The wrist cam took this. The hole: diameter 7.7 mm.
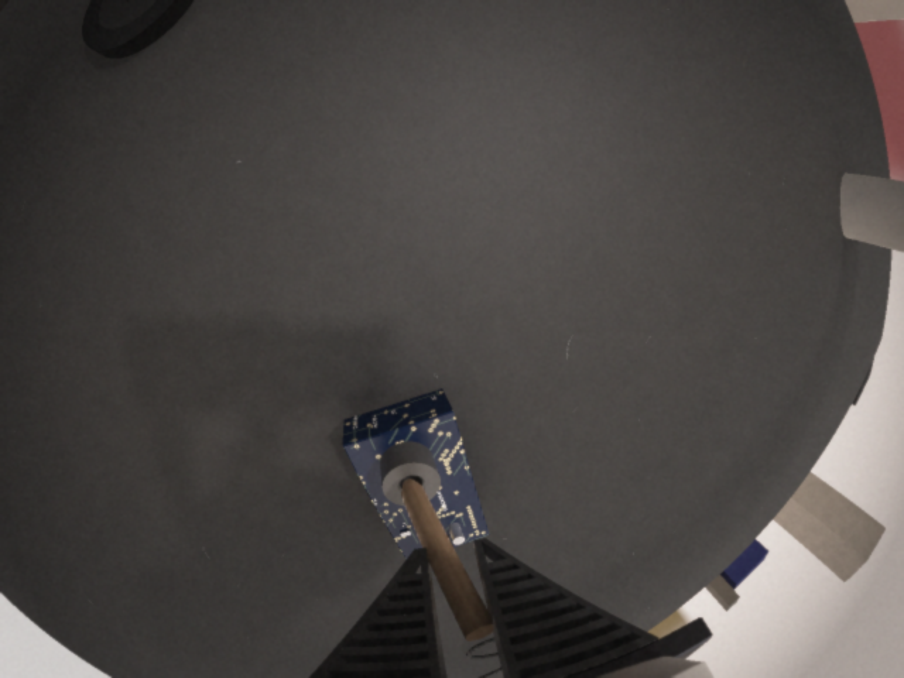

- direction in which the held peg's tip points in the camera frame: [-0.37, -0.31, 0.88]
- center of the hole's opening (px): (411, 485)
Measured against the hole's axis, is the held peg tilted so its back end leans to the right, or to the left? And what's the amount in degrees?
8° right
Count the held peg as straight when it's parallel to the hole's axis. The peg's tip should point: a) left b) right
b
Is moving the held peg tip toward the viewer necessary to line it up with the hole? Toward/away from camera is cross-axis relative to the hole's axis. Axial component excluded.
no
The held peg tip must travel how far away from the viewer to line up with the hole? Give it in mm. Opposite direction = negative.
2.5
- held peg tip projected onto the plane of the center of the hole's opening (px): (408, 480)
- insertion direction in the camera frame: [-0.24, -0.31, 0.92]
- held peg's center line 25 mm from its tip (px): (434, 540)
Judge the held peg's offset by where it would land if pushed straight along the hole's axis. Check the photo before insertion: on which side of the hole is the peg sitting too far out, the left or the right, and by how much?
The left, 0.9 mm
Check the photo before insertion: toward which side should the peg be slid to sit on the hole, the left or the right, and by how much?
The right, 0.9 mm
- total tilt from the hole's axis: 8°
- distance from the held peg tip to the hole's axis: 2.6 mm
